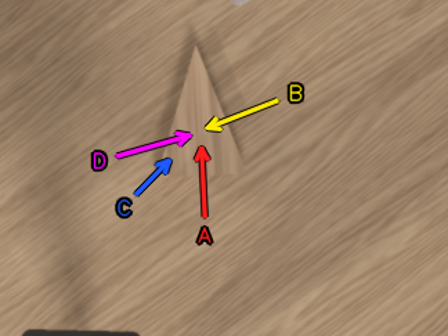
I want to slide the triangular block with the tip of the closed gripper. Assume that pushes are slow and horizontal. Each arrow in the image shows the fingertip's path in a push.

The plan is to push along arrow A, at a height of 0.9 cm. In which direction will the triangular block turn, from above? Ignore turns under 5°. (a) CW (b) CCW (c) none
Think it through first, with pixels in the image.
The push goes from [204, 216] to [201, 148].
In the image, it goes mostly up.
The center of mass is at [199, 132].
The push's line passes through the center of mass.
Pushing up, through the center of mass, slides it with almost no turn.
Answer: c
